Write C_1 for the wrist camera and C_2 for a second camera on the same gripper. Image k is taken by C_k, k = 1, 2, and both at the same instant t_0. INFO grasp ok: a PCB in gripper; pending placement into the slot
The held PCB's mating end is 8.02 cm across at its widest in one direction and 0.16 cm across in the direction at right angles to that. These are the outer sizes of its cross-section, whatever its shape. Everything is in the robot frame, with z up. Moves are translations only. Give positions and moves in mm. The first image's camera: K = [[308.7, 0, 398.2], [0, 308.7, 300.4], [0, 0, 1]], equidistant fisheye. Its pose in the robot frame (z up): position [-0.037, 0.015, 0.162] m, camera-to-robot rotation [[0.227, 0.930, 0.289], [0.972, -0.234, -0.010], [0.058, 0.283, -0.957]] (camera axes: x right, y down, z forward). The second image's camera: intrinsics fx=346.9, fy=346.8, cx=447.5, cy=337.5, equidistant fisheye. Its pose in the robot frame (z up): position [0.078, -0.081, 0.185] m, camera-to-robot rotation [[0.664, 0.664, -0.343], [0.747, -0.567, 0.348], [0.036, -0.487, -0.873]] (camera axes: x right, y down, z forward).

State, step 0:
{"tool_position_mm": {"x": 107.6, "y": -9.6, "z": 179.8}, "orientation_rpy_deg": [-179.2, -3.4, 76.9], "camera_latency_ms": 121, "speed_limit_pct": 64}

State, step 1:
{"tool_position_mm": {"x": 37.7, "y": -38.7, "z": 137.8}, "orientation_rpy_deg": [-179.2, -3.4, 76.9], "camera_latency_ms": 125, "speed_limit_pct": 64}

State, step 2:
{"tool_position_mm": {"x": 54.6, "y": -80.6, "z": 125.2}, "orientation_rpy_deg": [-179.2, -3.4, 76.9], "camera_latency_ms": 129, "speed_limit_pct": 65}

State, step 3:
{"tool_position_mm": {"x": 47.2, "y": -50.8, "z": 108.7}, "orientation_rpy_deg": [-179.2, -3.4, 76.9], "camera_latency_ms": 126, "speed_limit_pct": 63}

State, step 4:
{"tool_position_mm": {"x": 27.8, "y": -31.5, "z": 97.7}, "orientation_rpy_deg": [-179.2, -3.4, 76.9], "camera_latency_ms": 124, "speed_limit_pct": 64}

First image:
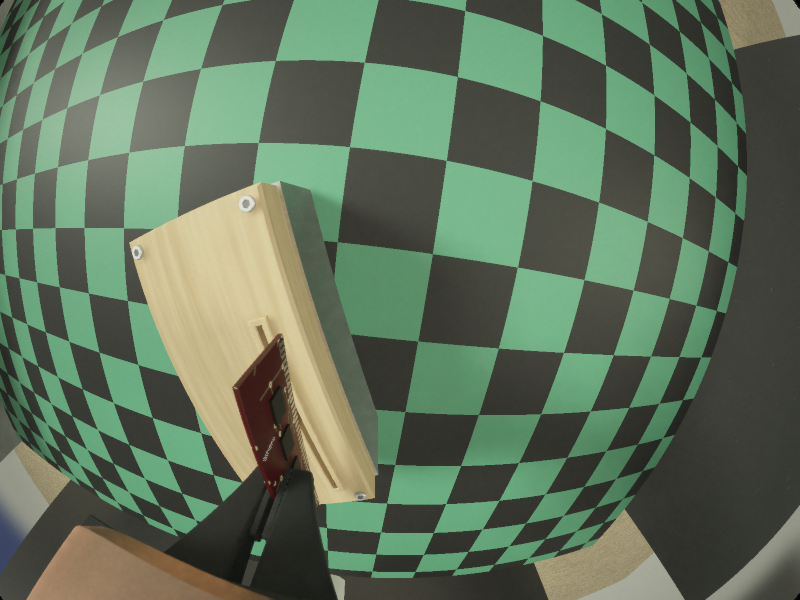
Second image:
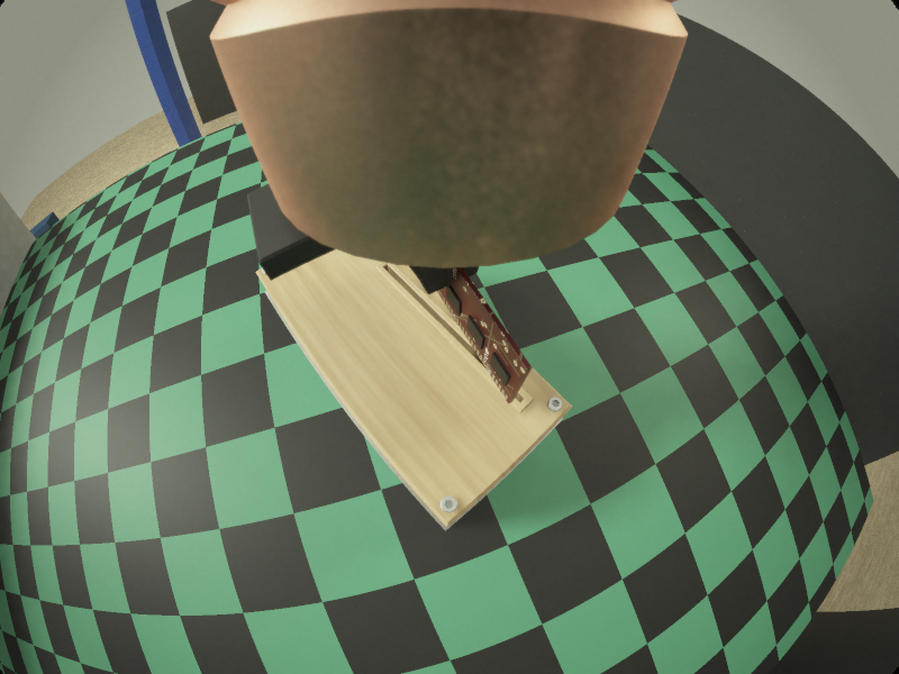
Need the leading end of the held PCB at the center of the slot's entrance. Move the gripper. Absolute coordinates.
{"x": 28.0, "y": -33.5, "z": 89.2}
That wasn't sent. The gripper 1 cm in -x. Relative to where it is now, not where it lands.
{"x": -10.0, "y": 0.0, "z": 0.0}
